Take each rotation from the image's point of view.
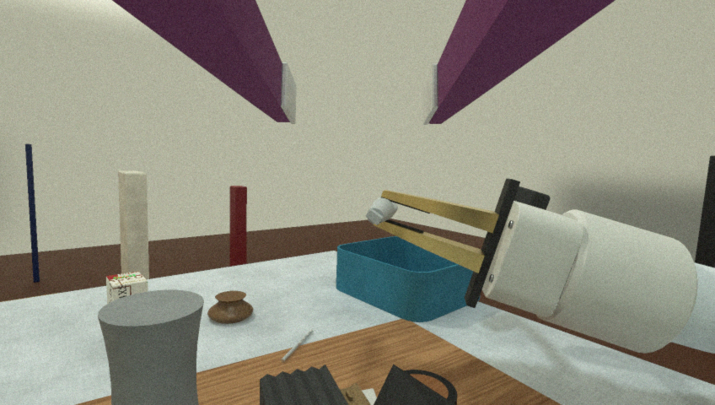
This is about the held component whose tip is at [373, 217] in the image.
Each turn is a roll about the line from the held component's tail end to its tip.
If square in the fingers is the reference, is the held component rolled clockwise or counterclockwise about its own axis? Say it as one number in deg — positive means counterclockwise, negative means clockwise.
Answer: -18
